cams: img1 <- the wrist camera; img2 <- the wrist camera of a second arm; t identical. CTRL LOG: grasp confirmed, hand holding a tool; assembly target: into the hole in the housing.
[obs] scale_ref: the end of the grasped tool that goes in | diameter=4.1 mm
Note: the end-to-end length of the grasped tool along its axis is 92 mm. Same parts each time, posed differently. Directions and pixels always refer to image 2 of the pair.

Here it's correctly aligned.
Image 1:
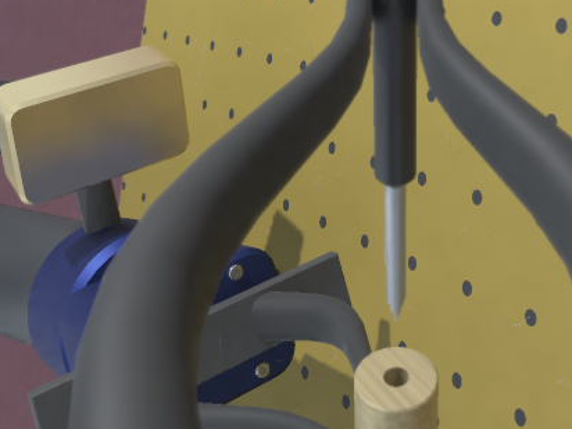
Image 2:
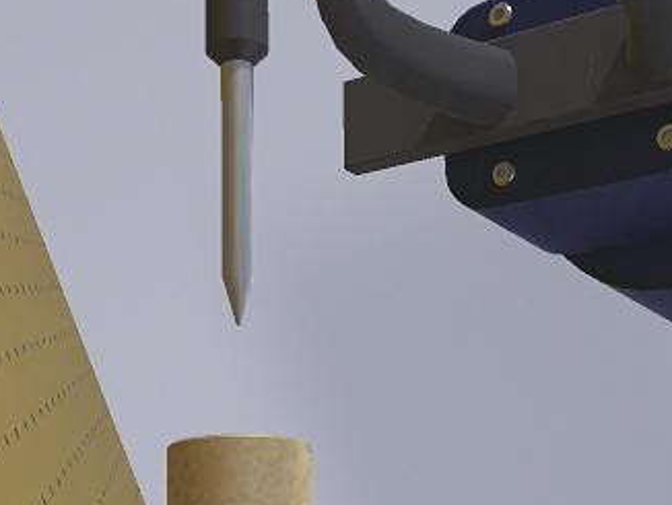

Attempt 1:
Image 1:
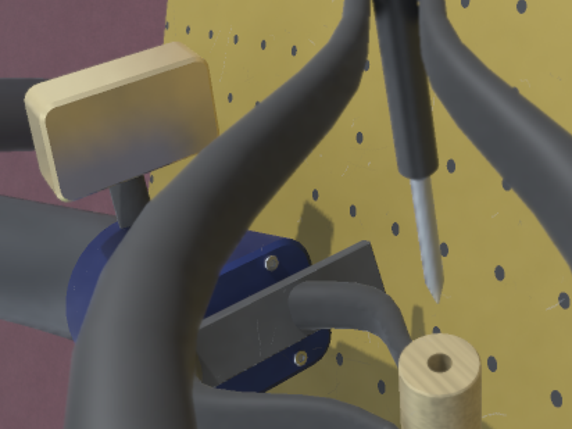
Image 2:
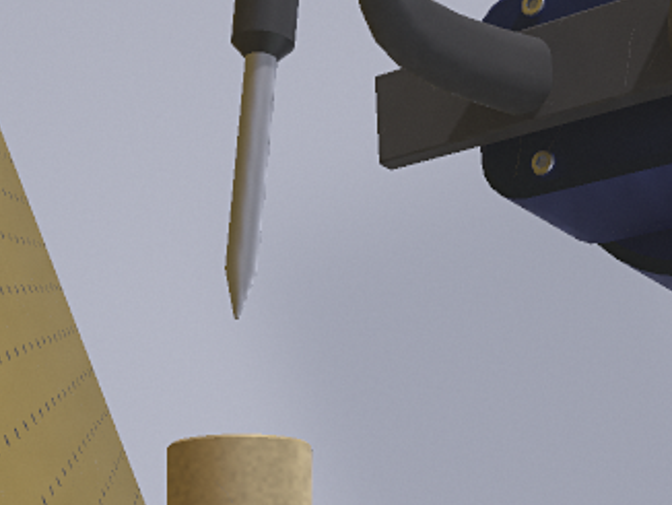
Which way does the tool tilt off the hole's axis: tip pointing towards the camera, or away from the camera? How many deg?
Away, 1.1 degrees
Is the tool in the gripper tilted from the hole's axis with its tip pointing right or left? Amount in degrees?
Left, 5.7 degrees
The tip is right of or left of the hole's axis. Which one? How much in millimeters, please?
Left, 0.3 mm
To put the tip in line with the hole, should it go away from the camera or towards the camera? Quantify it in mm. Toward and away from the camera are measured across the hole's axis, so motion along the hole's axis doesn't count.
Away, 0.5 mm
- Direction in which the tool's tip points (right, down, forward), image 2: [-0.09, 0.99, -0.07]

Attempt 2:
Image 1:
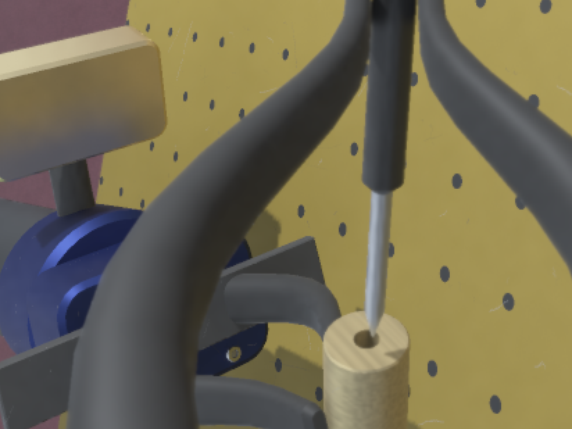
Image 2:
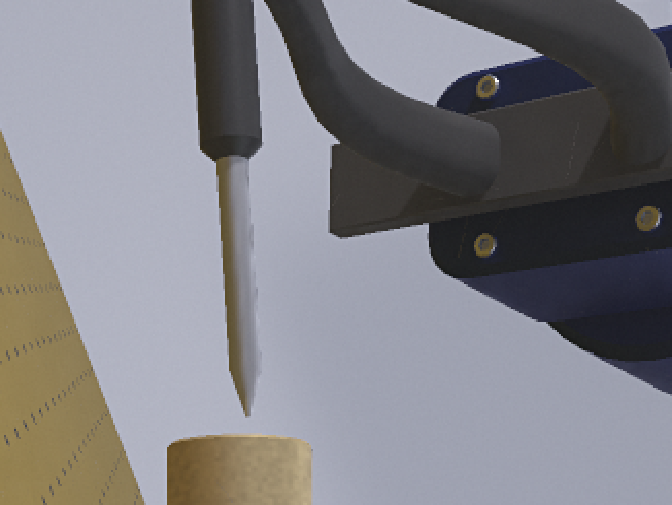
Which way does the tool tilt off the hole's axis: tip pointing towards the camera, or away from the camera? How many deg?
Away, 0.6 degrees
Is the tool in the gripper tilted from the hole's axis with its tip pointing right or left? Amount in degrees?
Right, 3.2 degrees
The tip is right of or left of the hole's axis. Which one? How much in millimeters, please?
Right, 1.1 mm
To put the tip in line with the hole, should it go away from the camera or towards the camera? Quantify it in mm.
Towards, 3.7 mm
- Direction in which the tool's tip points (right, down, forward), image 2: [0.07, 1.00, -0.07]
